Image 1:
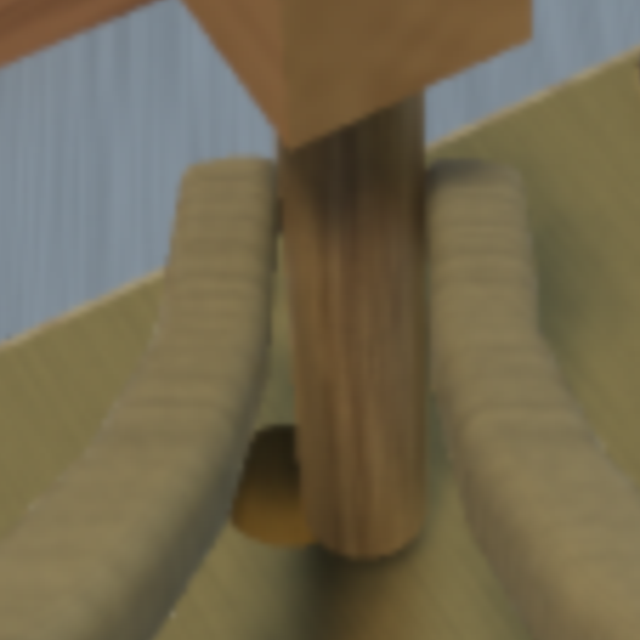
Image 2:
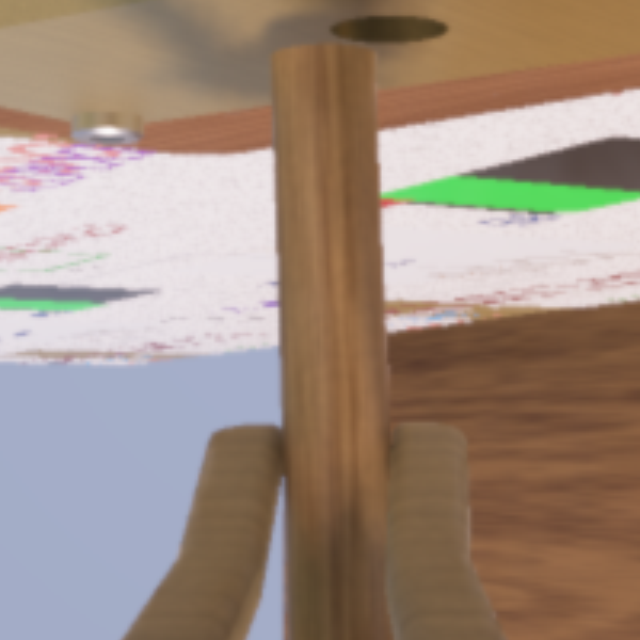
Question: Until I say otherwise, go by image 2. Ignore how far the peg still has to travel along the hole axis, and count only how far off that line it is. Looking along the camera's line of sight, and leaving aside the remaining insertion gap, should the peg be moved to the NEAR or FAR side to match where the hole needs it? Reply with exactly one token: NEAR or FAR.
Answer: FAR

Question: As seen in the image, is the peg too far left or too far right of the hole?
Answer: Too far left

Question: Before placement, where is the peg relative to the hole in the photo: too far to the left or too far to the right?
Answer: It's too far to the left.

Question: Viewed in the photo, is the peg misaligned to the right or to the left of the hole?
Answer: Left

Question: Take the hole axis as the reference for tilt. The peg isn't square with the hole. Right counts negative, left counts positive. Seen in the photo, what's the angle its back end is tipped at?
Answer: -2°
